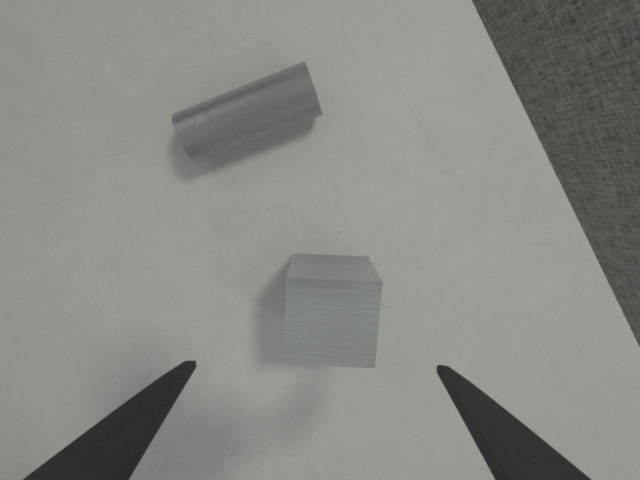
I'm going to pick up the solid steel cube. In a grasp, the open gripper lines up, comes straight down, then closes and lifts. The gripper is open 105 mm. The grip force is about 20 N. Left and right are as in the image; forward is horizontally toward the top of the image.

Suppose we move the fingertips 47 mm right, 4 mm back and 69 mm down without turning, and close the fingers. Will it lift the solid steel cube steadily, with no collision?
No

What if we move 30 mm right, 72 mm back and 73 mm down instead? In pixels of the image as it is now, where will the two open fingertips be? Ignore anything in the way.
(286, 394) and (435, 397)
